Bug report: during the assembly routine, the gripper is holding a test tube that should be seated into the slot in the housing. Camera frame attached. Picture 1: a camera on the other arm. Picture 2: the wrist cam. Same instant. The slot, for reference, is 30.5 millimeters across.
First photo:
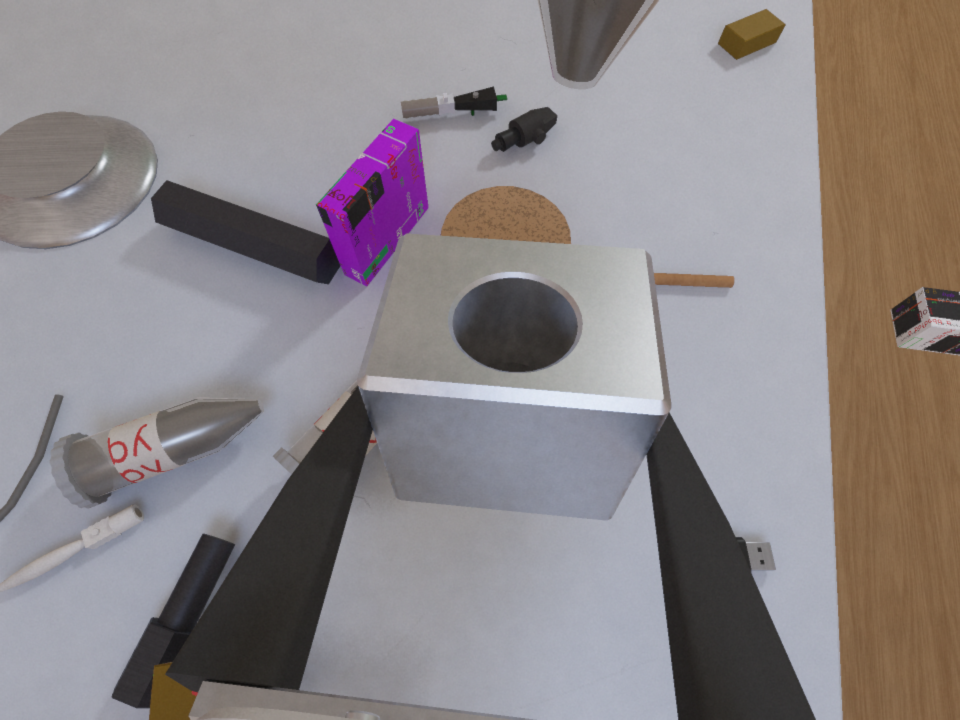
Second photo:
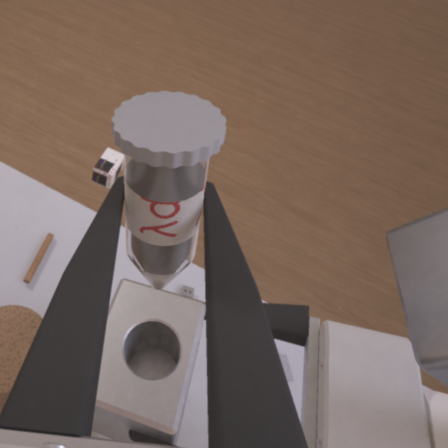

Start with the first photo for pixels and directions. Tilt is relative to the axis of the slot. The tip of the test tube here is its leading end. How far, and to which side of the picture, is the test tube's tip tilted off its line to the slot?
5° to the left
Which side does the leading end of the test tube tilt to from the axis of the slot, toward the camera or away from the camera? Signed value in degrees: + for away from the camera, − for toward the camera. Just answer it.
0
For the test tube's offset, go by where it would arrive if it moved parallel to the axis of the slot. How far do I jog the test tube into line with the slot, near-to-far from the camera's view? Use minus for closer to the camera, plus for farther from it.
+1.0 mm
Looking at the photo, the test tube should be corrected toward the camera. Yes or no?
No
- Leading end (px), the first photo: (574, 77)
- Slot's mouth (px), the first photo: (515, 318)
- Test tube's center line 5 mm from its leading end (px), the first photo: (583, 42)
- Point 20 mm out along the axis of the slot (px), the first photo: (519, 255)
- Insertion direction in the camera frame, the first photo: [0.00, 0.60, 0.80]
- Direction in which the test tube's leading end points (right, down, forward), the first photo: [-0.09, 0.59, 0.80]
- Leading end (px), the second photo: (158, 283)
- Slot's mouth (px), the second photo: (152, 347)
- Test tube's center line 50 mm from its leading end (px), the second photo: (163, 201)
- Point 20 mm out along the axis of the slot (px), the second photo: (151, 331)
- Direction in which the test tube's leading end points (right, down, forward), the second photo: [0.00, 0.77, 0.64]
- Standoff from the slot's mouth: 57.4 mm
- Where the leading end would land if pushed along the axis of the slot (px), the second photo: (157, 337)
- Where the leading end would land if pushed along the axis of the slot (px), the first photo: (541, 324)
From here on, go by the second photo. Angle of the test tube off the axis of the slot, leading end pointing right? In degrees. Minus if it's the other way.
-2
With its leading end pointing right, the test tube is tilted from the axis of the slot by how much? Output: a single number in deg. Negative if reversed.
-2
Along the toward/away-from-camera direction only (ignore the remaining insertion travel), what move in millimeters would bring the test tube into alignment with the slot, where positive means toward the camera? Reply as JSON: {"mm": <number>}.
{"mm": 5.7}
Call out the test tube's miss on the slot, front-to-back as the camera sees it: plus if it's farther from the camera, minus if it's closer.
+5.7 mm
